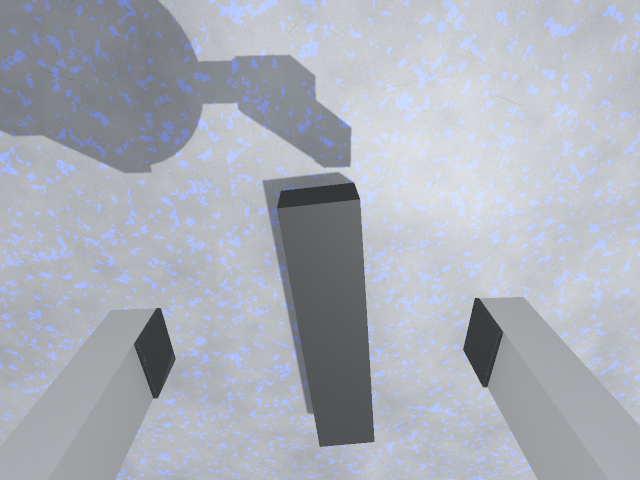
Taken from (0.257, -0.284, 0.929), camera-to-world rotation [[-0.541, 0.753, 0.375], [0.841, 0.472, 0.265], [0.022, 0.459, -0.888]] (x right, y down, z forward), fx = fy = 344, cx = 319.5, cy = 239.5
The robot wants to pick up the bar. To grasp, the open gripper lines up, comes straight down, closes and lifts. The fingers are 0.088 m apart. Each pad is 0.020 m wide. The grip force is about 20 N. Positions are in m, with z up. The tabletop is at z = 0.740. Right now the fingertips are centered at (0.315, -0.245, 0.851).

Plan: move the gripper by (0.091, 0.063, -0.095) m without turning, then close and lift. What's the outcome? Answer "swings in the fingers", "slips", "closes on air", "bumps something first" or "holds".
holds
